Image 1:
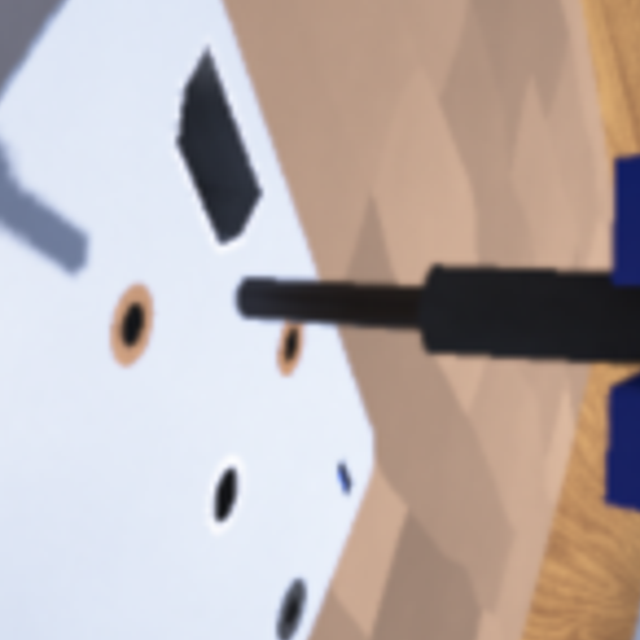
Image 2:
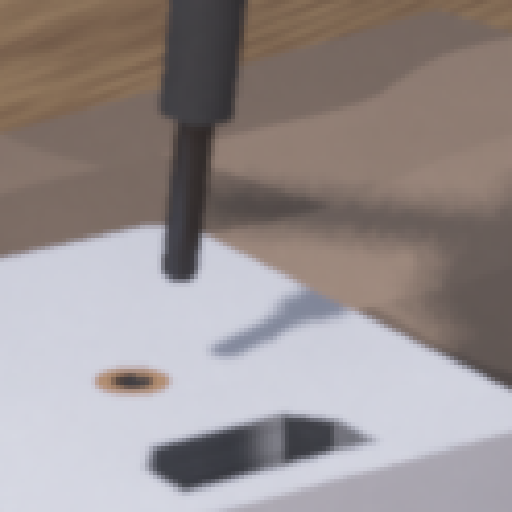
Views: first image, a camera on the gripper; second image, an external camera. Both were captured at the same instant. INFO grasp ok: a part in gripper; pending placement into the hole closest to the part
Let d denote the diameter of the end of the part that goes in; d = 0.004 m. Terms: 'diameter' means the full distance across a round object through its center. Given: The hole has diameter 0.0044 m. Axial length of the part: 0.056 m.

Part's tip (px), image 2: (179, 277)
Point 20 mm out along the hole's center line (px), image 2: (131, 199)
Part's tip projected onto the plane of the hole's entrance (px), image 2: (178, 381)
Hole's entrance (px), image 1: (132, 324)
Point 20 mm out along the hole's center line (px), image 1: (327, 362)
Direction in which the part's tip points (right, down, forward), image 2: [-0.11, 0.86, 0.50]
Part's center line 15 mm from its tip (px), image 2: (193, 140)
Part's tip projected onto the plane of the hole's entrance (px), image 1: (130, 277)
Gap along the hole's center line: 11.5 mm
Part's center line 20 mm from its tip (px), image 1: (455, 310)

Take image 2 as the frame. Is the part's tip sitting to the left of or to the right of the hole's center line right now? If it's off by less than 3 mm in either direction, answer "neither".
Right

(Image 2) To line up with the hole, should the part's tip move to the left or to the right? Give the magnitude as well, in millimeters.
4.8 mm left
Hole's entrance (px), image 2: (132, 381)
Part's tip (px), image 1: (240, 297)

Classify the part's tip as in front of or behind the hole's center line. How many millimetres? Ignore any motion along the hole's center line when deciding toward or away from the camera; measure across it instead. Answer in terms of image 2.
0.1 mm behind

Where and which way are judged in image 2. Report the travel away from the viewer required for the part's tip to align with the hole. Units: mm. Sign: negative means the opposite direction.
-0.1
